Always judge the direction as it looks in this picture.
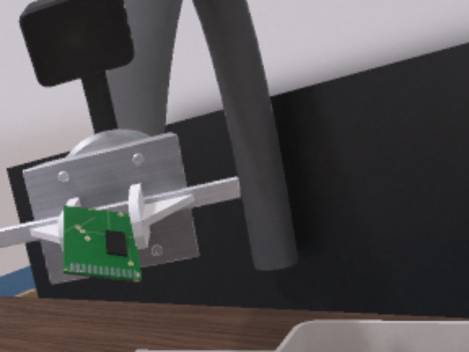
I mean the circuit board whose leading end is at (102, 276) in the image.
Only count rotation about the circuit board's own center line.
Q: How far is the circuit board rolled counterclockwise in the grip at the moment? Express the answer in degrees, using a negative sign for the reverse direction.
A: -26
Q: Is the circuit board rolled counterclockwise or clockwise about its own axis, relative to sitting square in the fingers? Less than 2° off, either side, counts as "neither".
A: Clockwise
